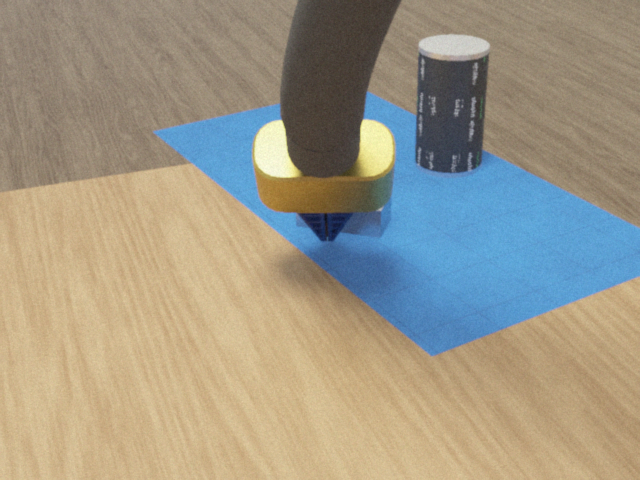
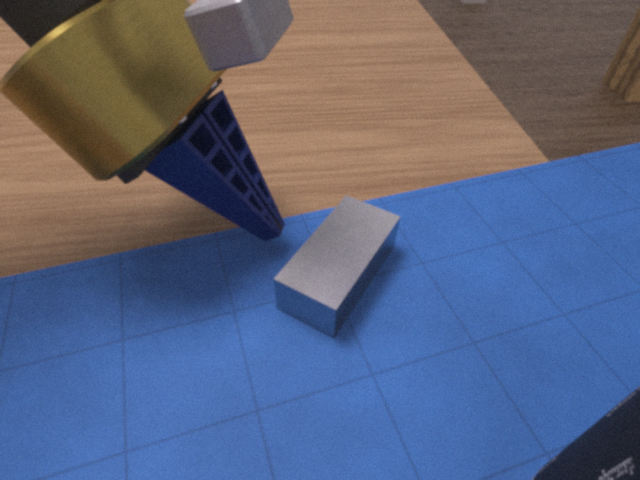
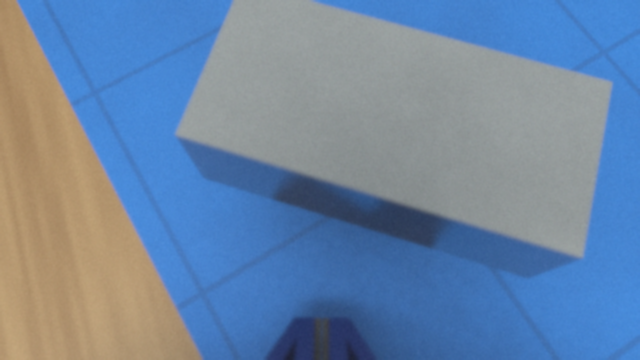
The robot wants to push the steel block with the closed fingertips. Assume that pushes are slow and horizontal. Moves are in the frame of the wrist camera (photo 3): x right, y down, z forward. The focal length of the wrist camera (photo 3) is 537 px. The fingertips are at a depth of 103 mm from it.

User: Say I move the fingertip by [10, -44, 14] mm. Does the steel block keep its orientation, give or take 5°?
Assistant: No
